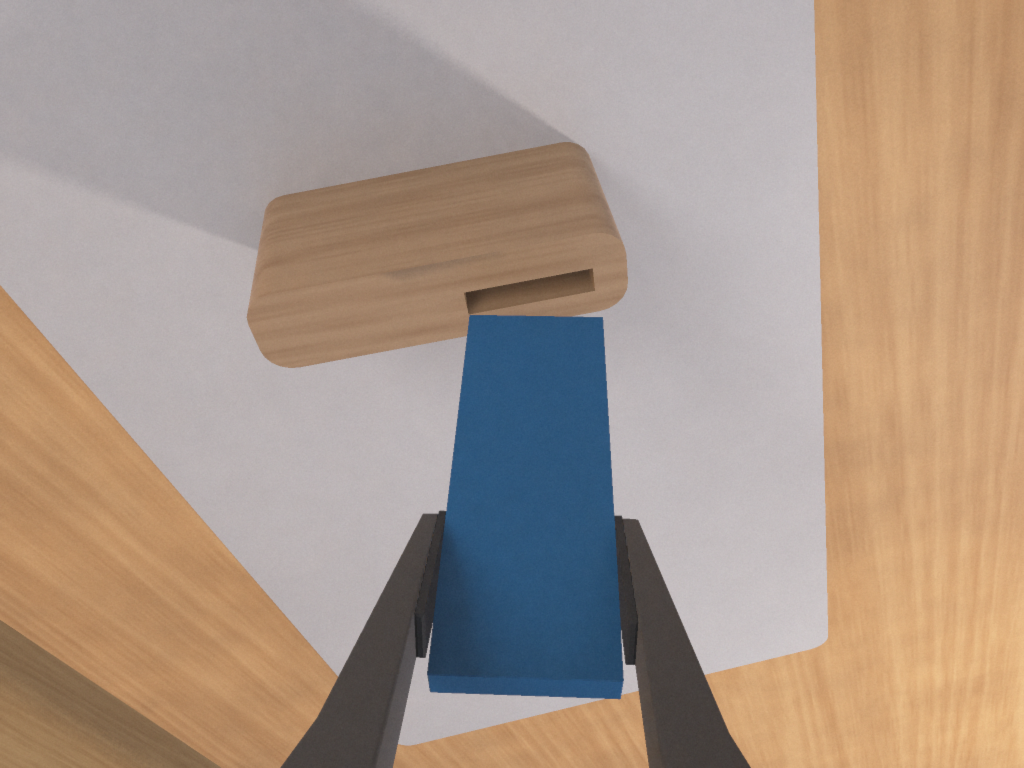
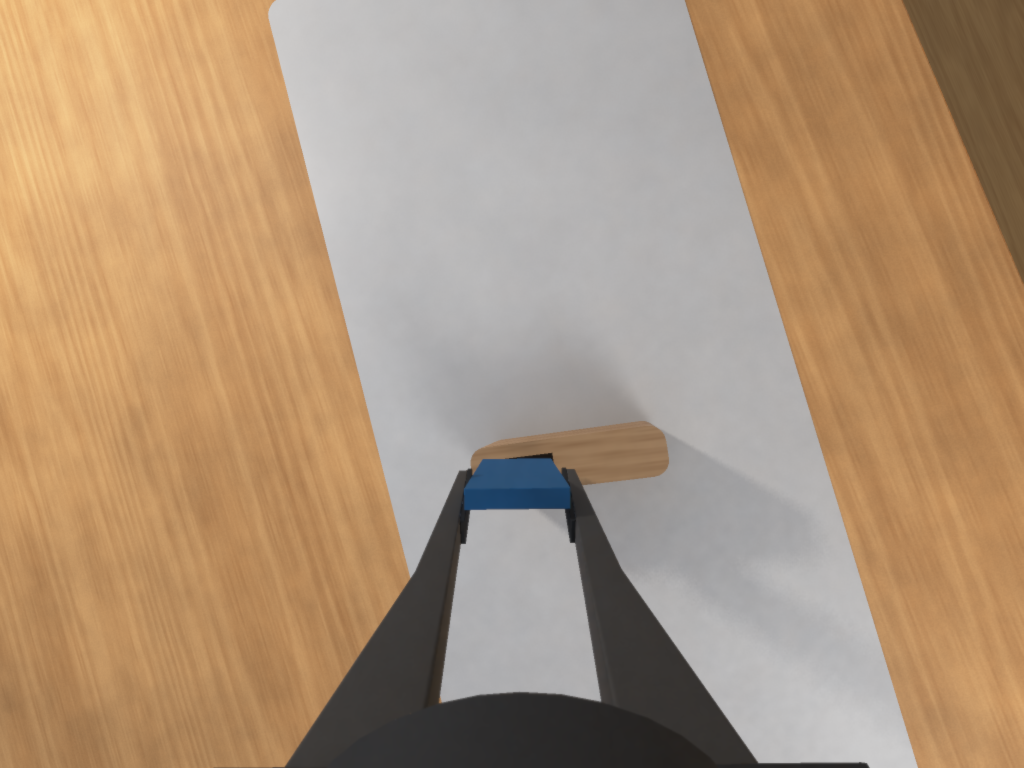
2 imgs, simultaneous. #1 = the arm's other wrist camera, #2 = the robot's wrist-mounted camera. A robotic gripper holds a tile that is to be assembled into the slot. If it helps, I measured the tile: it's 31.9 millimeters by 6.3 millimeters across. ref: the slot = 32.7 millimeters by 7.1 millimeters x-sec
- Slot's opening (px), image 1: x=530, y=291
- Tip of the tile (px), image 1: x=535, y=325
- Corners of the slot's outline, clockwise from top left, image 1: x=463, y=292, x=592, y=268, x=595, y=290, x=468, y=314
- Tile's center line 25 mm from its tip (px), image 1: x=533, y=398
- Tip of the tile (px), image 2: x=516, y=465
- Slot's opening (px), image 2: x=520, y=464
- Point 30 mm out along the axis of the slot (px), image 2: x=510, y=472
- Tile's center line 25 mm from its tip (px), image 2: x=516, y=471
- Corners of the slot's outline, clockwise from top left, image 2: x=487, y=461, x=552, y=452, x=554, y=467, x=489, y=475
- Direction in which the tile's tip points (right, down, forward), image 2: [0.01, 0.04, 1.00]
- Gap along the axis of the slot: 12 mm
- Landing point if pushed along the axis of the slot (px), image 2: x=520, y=462
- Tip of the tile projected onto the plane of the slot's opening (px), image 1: x=529, y=294
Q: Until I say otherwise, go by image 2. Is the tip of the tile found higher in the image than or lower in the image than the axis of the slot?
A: Higher
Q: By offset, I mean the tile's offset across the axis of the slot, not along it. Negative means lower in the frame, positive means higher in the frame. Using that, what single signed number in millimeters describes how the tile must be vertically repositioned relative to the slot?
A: -1 mm
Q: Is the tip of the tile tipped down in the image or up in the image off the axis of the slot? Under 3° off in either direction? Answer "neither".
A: neither
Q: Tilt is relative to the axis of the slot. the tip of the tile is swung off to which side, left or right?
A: left
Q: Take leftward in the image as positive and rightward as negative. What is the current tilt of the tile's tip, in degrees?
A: 9°
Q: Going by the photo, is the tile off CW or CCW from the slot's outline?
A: It's off 7° CW.
